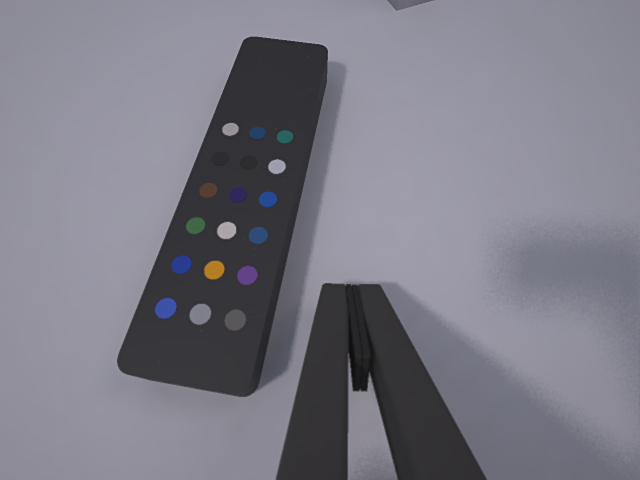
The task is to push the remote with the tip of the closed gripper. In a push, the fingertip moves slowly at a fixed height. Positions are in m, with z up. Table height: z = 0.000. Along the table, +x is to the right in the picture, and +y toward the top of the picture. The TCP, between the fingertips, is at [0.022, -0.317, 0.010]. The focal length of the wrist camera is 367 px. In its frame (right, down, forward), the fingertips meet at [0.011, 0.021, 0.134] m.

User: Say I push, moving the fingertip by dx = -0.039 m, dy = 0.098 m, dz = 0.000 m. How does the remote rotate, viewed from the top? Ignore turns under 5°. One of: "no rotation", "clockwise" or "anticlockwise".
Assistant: anticlockwise
